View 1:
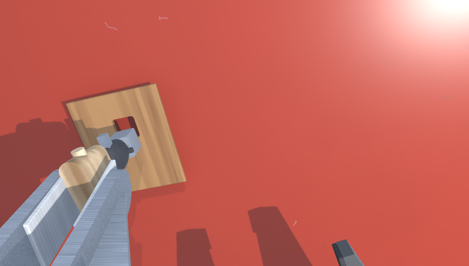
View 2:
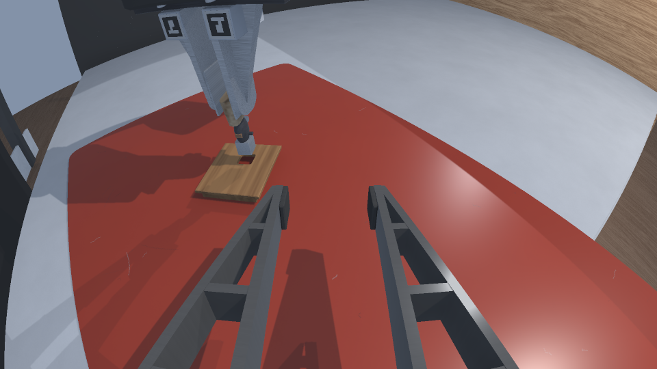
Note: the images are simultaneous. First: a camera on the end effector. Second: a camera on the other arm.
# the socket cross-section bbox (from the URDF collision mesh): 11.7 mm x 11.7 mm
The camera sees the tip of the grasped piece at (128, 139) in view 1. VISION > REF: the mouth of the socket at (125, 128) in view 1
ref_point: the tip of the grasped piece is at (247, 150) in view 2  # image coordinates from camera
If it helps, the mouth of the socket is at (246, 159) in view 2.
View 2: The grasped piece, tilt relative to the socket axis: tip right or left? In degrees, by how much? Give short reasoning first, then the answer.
Tip at (247, 150)
20 mm back along its center line: (241, 126)
If it were straight, that would be at (241, 126)
The difference has a component of 0.7 px left
At about 1.52 px/mm, that's 0.7 / 1.52 = 0.5 mm
Its tail end leans asin(0.5 / 20) = 1° that way, so its tip points right
So: Right, 1 degree

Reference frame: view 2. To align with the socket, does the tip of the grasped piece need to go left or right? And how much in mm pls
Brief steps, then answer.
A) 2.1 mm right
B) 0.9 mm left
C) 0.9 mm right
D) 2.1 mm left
Tip at (247, 150), socket at (246, 159)
Gap along the axis ≈ 9.7 mm
Pushed straight in, it lands at (249, 161)
Its miss has a component of 2.9 px right
Scale that way ≈ 1.39 px/mm
Offset = 2.9 / 1.39 = 2.1 mm
So: D

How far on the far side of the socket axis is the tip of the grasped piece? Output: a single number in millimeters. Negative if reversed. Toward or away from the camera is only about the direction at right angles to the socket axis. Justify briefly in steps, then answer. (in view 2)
View 2: tip at (247, 150), socket at (246, 159)
View 1: tip at (128, 139), socket at (125, 128)
Let g be the gap along the axis, d the offset away from view 2's camera, and s the offset to the right in view 2
s ≈ 2.1 mm
In view 2 it looks 5.5 mm out along the axis: 0.81 g + 0.58 d = 5.5
In view 1 it looks 4.2 mm across the axis (right is positive): -1.0 d + 0.06 s = 4.2
Solving: g = 9.7 mm, d = -4.1 mm
So: -4.1

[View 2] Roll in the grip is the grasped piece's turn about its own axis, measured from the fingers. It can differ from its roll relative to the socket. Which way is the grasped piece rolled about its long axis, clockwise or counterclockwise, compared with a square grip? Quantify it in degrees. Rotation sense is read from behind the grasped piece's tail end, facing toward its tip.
Counterclockwise, 15 degrees

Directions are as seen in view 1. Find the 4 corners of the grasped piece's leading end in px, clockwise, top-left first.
(114, 132), (133, 127), (141, 145), (122, 150)

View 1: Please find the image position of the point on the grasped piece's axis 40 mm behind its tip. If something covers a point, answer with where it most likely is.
(92, 185)

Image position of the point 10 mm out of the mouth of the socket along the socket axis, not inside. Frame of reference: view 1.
(118, 136)

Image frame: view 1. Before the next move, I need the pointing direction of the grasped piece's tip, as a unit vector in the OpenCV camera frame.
[0.03, -0.41, 0.91]

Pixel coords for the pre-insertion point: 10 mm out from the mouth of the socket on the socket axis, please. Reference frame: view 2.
(243, 147)

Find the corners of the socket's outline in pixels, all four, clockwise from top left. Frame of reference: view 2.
(241, 153), (256, 154), (251, 164), (235, 163)

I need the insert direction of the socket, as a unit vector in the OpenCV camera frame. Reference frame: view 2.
[0.03, 0.74, 0.68]

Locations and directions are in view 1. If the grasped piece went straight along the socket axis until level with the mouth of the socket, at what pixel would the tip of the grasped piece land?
(134, 131)
